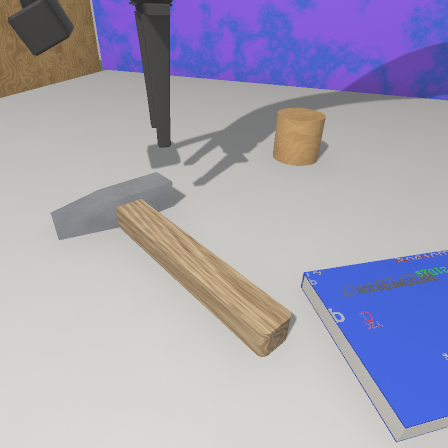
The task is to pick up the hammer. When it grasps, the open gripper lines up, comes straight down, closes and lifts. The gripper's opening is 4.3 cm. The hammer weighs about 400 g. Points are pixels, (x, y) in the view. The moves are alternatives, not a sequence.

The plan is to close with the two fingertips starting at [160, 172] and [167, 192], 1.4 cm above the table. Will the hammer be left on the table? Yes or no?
Yes

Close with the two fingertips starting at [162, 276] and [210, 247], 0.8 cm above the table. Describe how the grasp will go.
It swings in the fingers, since they grip too far from its center of mass.
